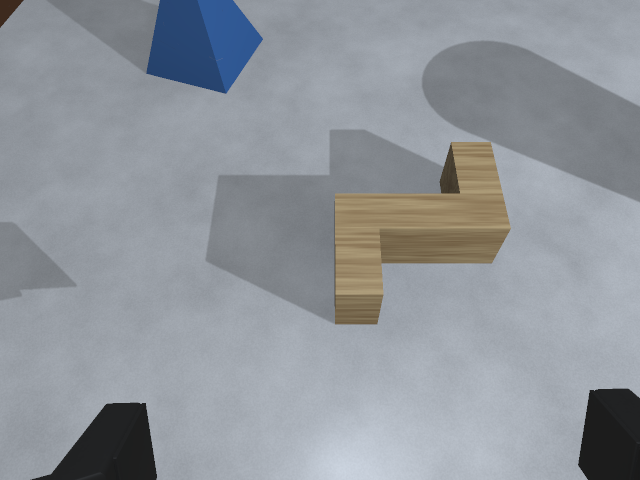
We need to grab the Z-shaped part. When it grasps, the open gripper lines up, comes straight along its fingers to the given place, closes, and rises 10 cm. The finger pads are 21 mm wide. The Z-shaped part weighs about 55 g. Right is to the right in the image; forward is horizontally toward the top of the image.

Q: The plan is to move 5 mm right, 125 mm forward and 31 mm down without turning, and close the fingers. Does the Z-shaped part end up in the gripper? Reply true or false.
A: false
